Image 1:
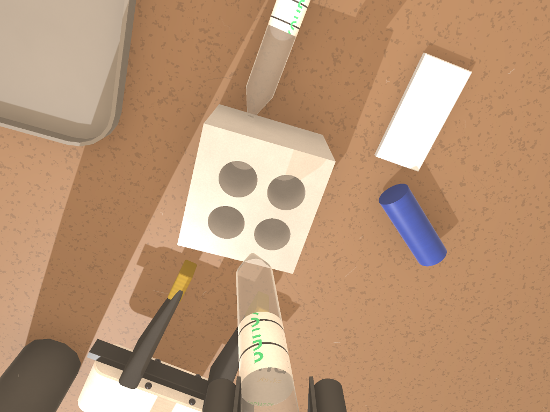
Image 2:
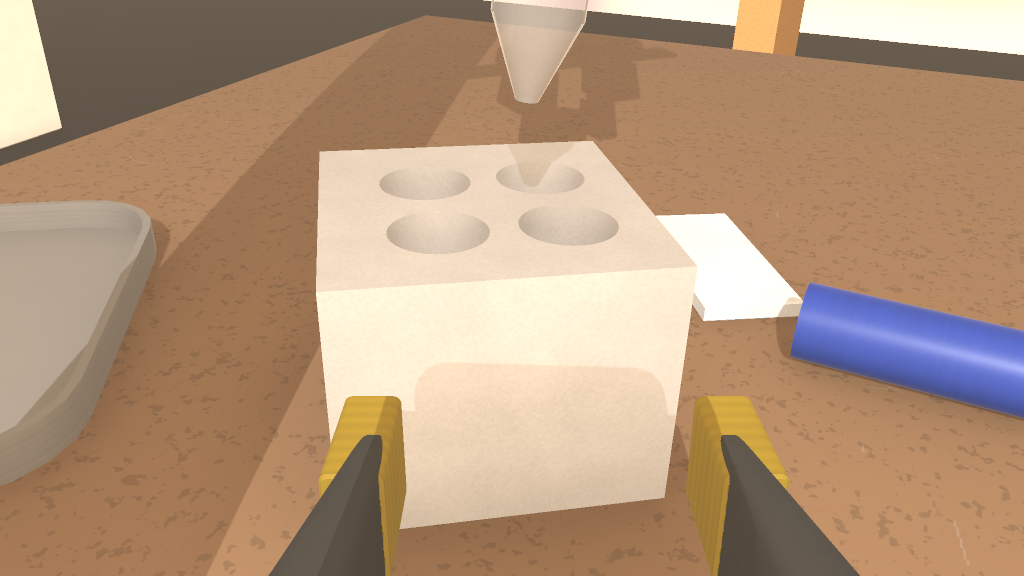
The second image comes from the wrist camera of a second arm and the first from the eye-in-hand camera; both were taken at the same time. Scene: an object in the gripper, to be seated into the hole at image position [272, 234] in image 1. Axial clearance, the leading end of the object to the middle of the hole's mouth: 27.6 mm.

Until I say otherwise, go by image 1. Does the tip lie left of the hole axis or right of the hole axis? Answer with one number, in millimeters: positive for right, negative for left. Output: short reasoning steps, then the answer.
Tip at (252, 256), hole at (272, 234)
Gap along the axis ≈ 27.6 mm
Pushed straight in, it lands at (255, 231)
Its miss has a component of 17.3 px left
Scale that way ≈ 1.69 px/mm
Offset = 17.3 / 1.69 = 10.2 mm
=> -10.2
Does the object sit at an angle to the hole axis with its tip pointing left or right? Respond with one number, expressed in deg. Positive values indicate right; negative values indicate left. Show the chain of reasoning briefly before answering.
Tip at (252, 256)
50 mm back along its center line: (259, 323)
If it were straight, that would be at (245, 323)
The difference has a component of 14.0 px right
At about 2.47 px/mm, that's 14.0 / 2.47 = 5.7 mm
Its back end leans asin(5.7 / 50) = 7° that way, so its tip points left
=> -7
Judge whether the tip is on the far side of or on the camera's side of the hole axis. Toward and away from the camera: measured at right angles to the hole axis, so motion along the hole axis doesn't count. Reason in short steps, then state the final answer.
Image 1: tip at (252, 256), hole at (272, 234)
Image 2: tip at (526, 100), hole at (568, 224)
Let g be the gap along the axis, d the offset away from image 1's camera, and s the offset to the right in image 1
s ≈ -10.2 mm
In image 1 it looks 11.7 mm out along the axis: 0.48 g + 0.87 d + 0.04 s = 11.7
In image 2 it looks 23.7 mm out along the axis: 0.91 g - 0.36 d + 0.19 s = 23.7
Solving: g = 27.6 mm, d = -1.3 mm
=> camera's side
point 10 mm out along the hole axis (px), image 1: (272, 243)
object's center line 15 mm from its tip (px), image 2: (537, 21)
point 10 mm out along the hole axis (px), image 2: (571, 180)
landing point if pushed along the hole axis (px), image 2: (522, 228)
